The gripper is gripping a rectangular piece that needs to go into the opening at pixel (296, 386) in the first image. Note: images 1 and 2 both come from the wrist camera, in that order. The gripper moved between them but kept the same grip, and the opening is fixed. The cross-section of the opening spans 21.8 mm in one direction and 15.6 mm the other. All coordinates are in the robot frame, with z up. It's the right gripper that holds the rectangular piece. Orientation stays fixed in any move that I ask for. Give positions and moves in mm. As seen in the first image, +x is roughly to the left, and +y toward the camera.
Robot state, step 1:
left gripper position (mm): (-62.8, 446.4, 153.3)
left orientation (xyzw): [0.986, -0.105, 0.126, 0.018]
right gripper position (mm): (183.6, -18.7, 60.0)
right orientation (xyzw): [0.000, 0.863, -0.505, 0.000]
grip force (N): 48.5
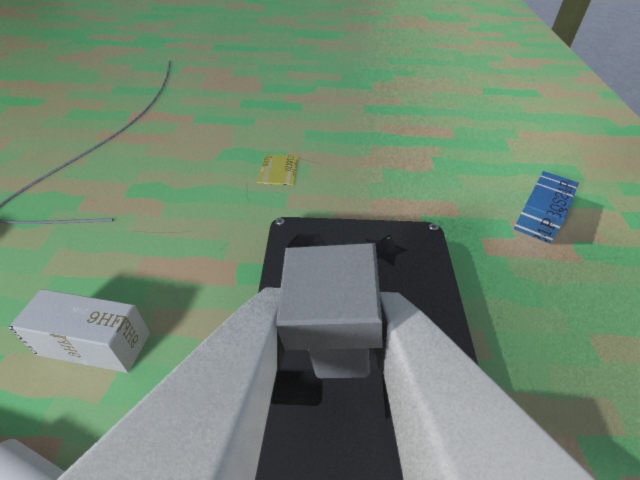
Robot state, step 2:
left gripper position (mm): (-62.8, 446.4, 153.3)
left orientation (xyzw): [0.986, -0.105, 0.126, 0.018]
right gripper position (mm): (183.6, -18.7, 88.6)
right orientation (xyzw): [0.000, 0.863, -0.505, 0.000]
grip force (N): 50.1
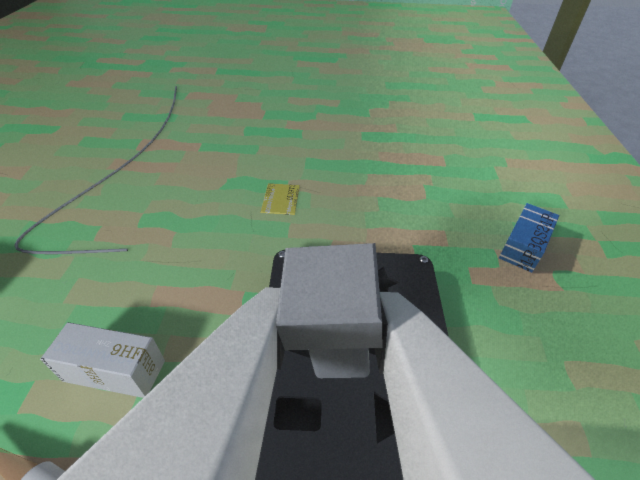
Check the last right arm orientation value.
[0.000, 0.863, -0.505, 0.000]
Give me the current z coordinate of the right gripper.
88.6
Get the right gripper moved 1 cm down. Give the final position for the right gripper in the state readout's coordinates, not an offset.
(183.6, -18.7, 78.6)
